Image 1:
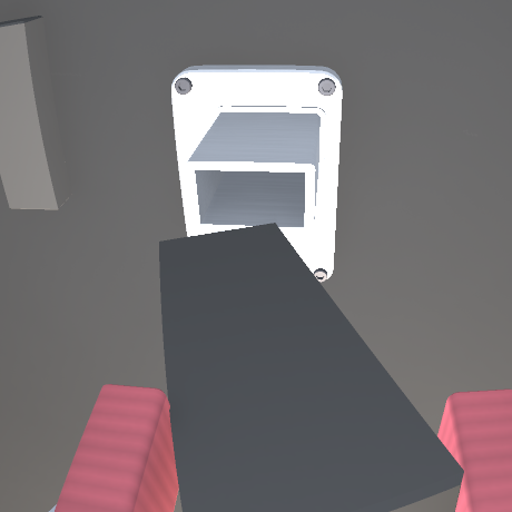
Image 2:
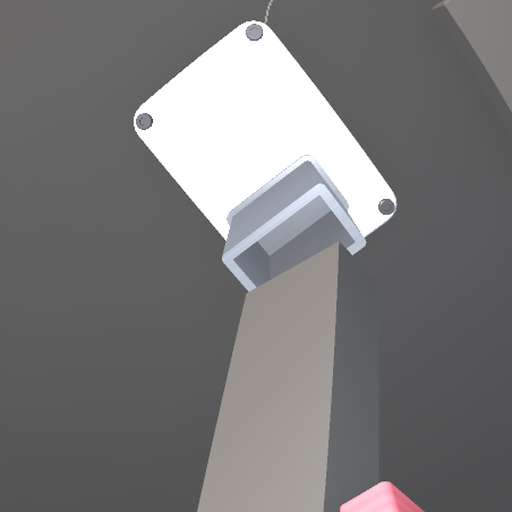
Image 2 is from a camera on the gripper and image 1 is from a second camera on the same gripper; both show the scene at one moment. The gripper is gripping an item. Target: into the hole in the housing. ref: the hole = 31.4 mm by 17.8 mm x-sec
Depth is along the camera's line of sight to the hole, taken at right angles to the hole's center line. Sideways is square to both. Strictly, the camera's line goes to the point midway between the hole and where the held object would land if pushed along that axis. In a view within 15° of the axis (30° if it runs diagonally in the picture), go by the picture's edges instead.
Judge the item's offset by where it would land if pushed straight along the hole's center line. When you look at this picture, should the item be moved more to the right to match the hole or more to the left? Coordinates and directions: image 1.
right

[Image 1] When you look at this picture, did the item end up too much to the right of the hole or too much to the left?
left

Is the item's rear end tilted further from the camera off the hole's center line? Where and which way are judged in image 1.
no

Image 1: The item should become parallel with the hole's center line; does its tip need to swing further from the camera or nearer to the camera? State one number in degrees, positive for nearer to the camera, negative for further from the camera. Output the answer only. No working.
18.4
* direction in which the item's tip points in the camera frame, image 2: [0.12, -0.63, 0.77]
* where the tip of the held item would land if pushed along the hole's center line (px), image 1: (241,199)
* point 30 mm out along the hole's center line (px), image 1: (231,260)
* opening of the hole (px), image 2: (294,250)
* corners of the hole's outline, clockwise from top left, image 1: (194,170), (305,172), (304,227), (200,224)

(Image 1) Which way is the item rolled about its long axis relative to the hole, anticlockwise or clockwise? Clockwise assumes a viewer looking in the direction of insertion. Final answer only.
anticlockwise

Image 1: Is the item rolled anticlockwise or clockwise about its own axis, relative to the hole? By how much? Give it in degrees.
2.6° anticlockwise
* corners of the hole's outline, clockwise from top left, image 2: (232,259), (319,194), (355,242), (270,303)

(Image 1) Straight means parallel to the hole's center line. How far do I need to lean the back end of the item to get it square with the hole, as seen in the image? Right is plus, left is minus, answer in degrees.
-14.3°

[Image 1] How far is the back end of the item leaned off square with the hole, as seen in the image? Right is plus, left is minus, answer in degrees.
14.3°
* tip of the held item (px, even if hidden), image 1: (220,258)
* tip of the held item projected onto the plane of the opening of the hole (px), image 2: (301,245)
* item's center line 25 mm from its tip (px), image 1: (237,307)
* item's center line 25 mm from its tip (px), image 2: (300,371)
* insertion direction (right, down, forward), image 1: [0.00, -0.55, 0.83]
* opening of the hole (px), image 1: (250,199)
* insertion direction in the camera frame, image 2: [-0.02, -0.30, 0.95]
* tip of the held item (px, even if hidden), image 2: (309,284)
